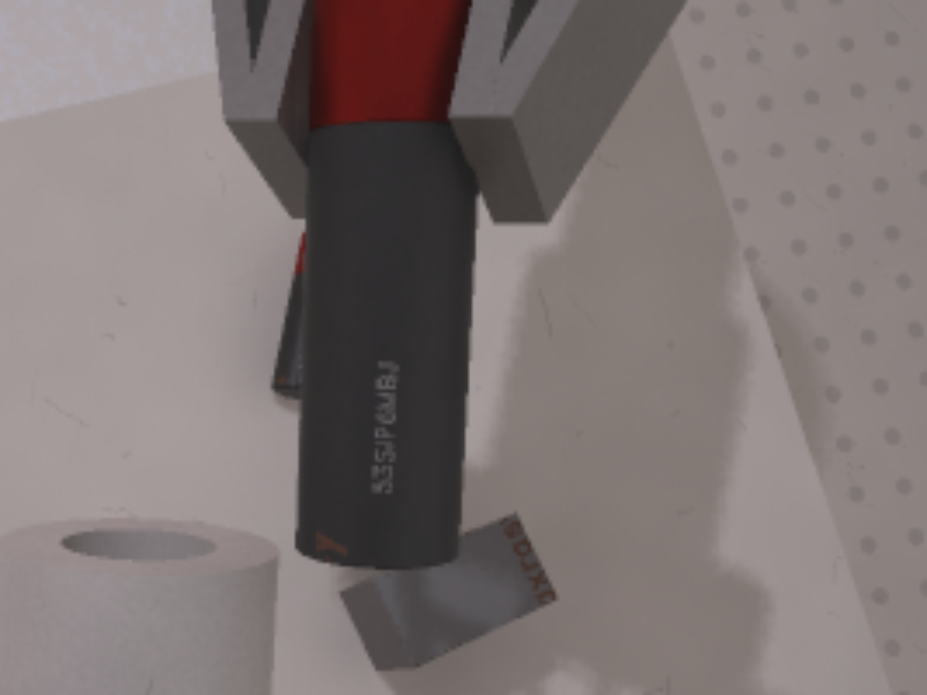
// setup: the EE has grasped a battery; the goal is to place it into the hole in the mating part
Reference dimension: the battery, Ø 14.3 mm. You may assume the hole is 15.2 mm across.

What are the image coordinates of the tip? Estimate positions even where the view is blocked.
[376, 554]
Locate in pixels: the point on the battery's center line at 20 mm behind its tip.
[386, 325]
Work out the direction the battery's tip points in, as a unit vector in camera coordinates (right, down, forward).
[-0.01, 0.99, 0.17]
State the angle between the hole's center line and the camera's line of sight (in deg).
78
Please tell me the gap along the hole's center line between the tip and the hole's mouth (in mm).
2.2
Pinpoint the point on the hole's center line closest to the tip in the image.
[139, 521]
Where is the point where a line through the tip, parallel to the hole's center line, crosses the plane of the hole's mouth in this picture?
[374, 578]
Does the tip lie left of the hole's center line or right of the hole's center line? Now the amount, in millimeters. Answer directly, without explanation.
22.0 mm right
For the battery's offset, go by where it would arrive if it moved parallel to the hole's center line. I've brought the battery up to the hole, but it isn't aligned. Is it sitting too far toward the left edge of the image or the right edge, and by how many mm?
The right edge, 22.0 mm
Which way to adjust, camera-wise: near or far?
Far.
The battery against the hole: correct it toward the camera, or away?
away
